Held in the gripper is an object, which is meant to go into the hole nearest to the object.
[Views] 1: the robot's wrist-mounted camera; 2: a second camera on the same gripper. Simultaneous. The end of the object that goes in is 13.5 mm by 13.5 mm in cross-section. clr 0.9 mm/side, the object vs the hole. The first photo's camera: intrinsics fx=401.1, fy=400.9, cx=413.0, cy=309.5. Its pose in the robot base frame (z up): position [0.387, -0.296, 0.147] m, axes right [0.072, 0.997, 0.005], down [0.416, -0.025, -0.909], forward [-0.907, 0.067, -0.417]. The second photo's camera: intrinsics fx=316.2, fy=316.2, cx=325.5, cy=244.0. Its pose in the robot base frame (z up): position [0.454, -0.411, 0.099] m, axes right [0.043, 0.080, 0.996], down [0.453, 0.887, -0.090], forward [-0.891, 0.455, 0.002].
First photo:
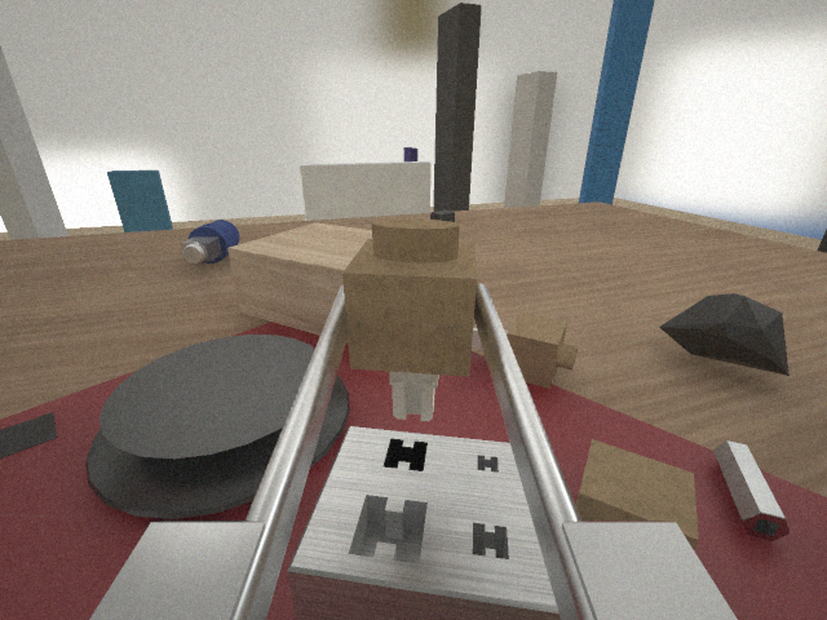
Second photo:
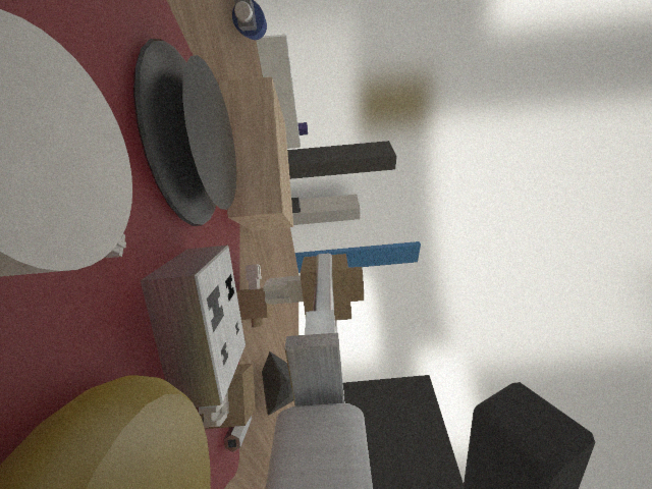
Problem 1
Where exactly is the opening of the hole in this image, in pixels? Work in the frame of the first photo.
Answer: (406, 454)
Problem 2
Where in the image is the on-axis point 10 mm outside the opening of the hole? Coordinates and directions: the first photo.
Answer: (406, 434)
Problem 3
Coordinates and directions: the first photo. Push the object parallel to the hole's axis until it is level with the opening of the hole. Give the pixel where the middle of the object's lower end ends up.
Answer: (414, 462)
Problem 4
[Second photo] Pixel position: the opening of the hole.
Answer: (230, 287)
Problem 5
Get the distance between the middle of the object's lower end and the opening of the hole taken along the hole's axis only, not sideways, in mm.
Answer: 25.0 mm
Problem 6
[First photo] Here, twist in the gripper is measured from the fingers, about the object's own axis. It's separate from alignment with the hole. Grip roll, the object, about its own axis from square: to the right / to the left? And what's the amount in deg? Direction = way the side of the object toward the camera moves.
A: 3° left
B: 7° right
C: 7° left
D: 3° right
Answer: C
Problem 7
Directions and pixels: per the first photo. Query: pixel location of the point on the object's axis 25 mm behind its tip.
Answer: (415, 350)
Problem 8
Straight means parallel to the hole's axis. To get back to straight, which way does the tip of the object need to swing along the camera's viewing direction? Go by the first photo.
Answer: Toward the camera
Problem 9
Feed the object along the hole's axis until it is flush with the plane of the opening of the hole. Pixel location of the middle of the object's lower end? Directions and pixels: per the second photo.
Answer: (229, 294)
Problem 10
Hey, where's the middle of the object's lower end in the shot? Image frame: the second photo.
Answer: (265, 291)
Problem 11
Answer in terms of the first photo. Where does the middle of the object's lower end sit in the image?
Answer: (414, 409)
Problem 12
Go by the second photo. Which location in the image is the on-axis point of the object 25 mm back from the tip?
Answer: (301, 288)
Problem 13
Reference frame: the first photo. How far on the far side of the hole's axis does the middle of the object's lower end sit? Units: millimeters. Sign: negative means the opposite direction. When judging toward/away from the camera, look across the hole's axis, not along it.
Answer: -4.2
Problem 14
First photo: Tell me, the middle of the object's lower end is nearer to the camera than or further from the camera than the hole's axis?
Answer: Nearer
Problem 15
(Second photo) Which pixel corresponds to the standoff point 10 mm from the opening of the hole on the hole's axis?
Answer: (244, 286)
